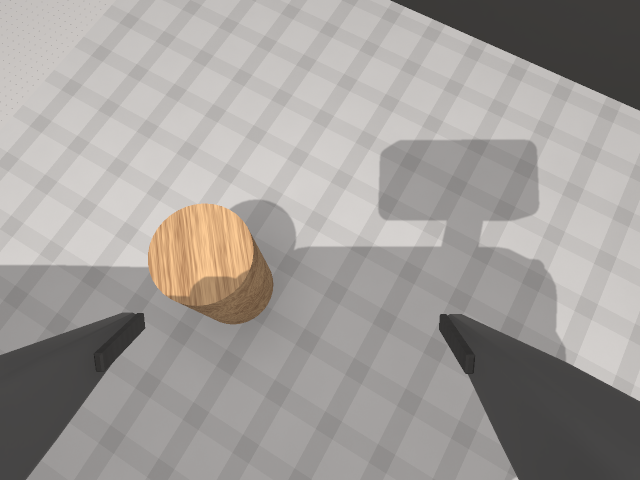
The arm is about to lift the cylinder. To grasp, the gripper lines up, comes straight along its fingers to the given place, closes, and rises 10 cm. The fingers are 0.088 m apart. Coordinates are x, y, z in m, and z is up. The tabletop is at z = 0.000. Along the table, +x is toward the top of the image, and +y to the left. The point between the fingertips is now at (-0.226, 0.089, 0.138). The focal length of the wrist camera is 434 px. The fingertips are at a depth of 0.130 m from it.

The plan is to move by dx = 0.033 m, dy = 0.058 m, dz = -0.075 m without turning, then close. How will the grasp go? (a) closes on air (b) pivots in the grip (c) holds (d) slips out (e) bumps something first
c
